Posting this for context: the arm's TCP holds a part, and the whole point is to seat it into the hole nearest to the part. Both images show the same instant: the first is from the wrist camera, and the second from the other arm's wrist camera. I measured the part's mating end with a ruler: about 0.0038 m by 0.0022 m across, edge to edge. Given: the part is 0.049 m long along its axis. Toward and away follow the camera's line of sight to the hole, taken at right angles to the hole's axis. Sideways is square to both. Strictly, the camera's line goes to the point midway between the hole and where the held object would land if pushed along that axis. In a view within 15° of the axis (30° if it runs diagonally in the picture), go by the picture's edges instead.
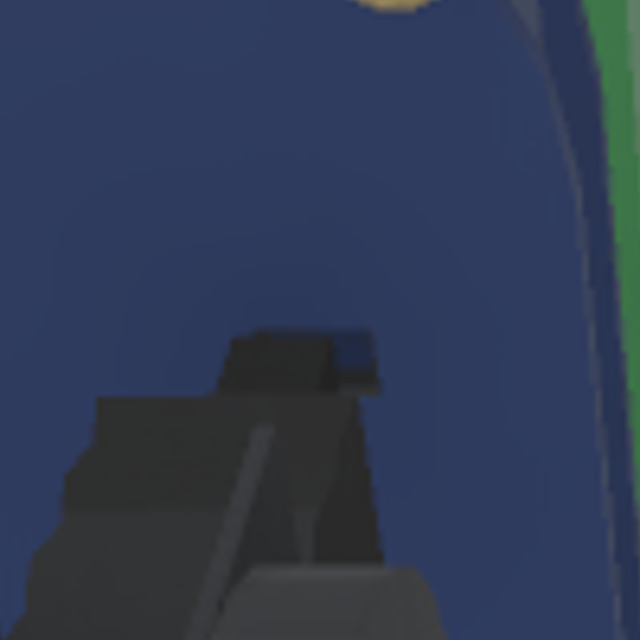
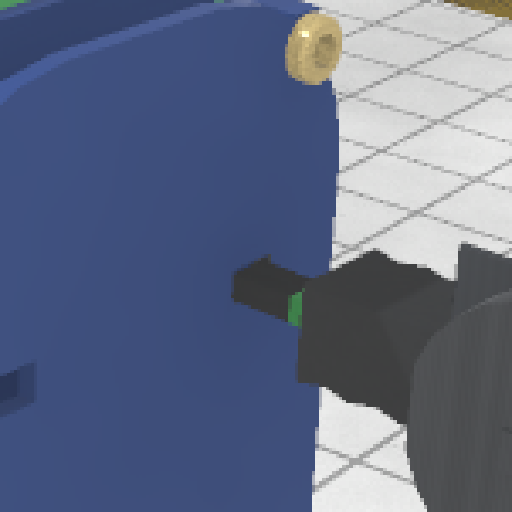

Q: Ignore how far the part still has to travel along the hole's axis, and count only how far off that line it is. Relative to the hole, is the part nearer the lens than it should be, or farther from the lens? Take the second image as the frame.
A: Nearer
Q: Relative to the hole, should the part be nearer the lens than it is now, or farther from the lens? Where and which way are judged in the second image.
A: Farther
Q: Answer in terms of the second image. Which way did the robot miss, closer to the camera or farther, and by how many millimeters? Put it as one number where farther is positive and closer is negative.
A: -1.1 mm
